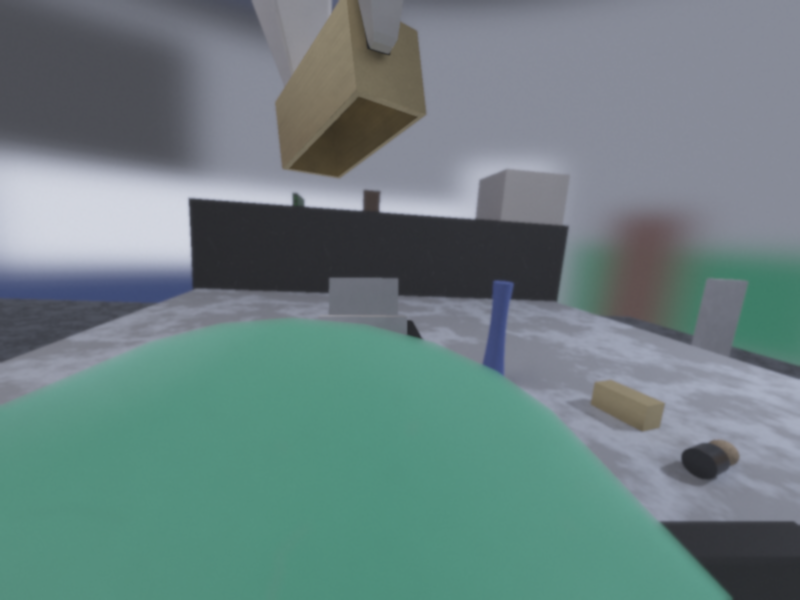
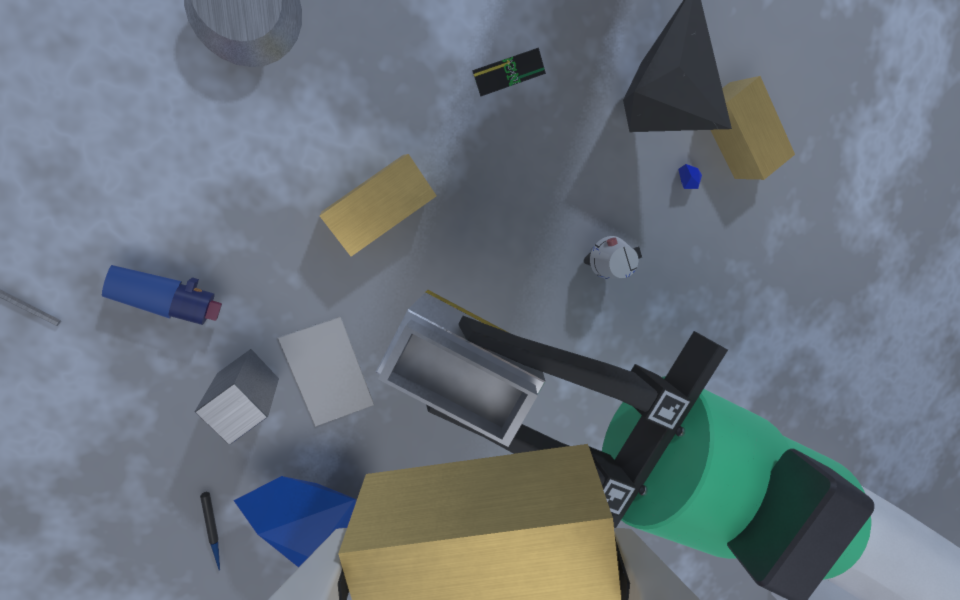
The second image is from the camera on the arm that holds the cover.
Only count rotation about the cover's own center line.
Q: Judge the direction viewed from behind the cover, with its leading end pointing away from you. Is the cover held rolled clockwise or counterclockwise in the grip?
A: counterclockwise

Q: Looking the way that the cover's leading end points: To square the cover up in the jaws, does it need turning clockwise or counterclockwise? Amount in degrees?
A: clockwise, 9°

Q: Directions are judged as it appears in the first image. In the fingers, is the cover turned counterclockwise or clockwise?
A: clockwise

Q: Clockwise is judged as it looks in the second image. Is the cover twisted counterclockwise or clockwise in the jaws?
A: counterclockwise
